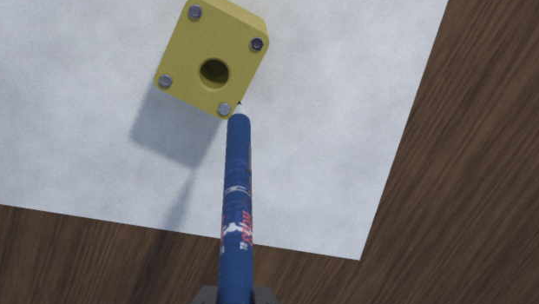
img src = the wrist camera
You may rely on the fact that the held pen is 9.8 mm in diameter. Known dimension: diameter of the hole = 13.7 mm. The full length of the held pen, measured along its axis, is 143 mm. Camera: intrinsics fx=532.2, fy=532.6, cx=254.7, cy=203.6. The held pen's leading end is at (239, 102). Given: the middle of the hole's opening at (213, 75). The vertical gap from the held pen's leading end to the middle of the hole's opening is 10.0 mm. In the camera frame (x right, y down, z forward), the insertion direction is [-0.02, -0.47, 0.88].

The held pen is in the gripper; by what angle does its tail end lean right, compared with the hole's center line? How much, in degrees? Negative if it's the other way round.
1
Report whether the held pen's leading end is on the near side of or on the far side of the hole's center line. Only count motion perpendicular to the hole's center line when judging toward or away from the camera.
far side
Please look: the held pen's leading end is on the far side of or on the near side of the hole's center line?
far side
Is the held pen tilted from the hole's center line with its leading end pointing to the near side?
yes
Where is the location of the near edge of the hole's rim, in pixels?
(215, 60)
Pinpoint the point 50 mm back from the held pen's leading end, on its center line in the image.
(238, 158)
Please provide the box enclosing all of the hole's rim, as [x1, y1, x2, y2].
[199, 60, 228, 89]
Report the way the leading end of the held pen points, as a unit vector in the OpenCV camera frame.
[-0.02, -0.58, 0.81]
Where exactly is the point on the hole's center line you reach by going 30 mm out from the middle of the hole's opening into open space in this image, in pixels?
(210, 93)
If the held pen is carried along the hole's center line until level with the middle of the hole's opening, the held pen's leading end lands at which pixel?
(239, 95)
